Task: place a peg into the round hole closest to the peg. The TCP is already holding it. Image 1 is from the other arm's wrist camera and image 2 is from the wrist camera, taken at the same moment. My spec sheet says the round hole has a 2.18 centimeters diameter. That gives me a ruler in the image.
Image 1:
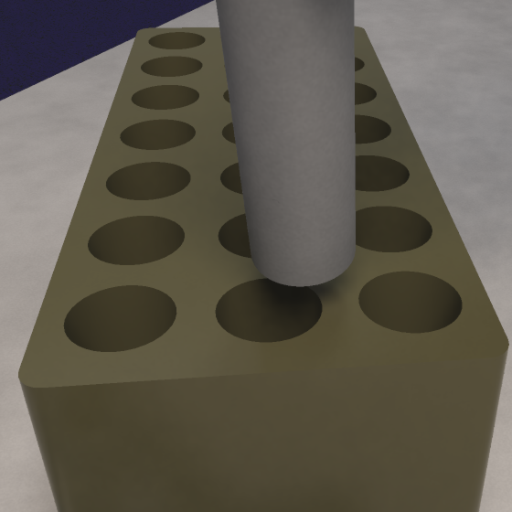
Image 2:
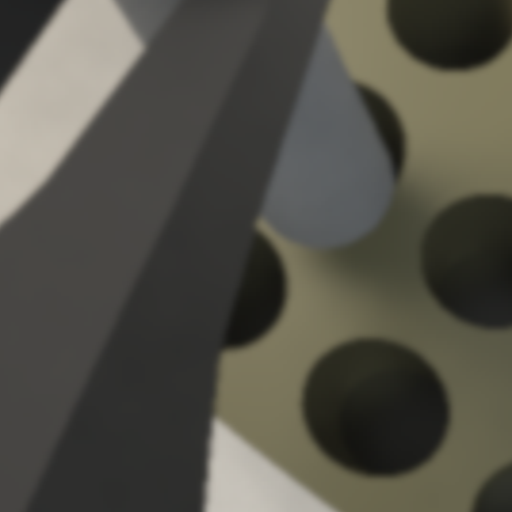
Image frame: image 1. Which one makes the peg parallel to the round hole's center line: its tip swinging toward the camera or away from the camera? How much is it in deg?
11 deg toward

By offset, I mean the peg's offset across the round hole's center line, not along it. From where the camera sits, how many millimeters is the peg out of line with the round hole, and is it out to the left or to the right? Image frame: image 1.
7.4 mm, to the right

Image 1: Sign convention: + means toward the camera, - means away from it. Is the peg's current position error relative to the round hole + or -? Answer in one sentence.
The error is -.

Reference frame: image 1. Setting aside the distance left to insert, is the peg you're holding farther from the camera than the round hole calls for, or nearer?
Farther

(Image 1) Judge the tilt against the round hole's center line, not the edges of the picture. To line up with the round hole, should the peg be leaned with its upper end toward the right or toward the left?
Its upper end should be leaned toward the right.

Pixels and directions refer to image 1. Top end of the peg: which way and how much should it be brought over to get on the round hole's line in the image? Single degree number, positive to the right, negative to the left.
3°
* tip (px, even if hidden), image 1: (303, 253)
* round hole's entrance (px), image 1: (269, 308)
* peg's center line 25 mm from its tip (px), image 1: (296, 154)
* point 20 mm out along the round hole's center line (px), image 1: (265, 224)
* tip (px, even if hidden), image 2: (323, 184)
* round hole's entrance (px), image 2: (336, 143)
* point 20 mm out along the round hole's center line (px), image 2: (322, 109)
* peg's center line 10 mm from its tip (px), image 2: (307, 158)
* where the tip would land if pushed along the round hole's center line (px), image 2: (330, 198)
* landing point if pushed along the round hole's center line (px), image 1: (304, 292)

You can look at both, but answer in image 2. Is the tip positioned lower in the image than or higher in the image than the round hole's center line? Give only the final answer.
lower

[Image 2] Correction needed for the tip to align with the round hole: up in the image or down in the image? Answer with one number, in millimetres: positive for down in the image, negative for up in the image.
-8.9

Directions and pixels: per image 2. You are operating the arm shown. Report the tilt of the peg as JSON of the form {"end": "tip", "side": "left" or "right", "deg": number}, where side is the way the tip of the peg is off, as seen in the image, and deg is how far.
{"end": "tip", "side": "right", "deg": 7}

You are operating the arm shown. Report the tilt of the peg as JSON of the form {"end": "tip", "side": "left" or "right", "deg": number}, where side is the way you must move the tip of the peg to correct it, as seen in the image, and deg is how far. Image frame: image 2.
{"end": "tip", "side": "left", "deg": 7}
